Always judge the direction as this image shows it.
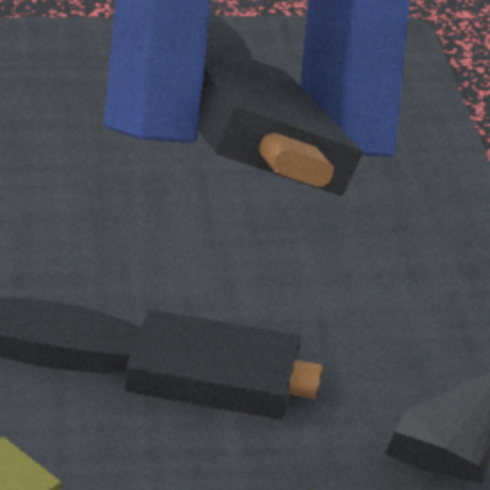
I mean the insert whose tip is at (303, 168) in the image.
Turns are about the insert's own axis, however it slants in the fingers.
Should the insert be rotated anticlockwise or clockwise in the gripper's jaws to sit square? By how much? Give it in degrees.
14.1 degrees anticlockwise

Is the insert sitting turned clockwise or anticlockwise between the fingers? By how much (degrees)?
14.1 degrees clockwise
